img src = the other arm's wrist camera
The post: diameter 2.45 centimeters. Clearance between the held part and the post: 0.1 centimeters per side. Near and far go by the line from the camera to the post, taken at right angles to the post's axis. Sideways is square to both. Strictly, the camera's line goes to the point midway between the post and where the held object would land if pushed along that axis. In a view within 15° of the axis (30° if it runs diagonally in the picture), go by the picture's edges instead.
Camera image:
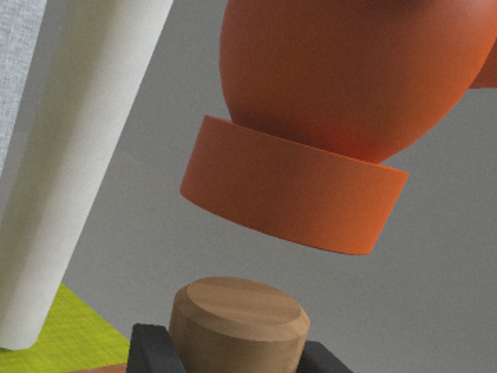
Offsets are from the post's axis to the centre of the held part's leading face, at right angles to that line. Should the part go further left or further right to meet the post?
left
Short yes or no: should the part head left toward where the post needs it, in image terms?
Yes
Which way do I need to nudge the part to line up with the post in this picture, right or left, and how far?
Left, 1.4 mm
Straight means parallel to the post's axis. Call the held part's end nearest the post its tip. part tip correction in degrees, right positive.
8
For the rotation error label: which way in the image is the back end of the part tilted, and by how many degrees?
Right, 8°
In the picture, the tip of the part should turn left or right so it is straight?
right
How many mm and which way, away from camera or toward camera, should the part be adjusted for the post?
3.7 mm toward the camera.
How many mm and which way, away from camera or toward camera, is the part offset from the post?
3.7 mm away from the camera.
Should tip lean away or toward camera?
away
